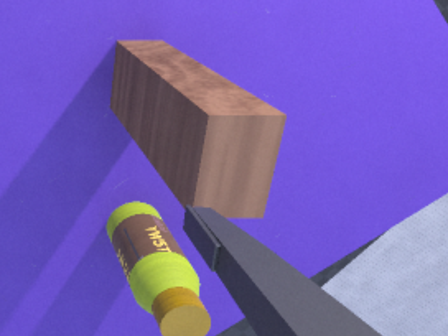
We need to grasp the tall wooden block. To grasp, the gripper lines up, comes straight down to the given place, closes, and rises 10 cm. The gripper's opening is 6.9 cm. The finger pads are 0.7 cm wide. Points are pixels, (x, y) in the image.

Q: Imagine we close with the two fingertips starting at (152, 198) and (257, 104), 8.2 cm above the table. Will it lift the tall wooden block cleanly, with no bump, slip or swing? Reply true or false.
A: false
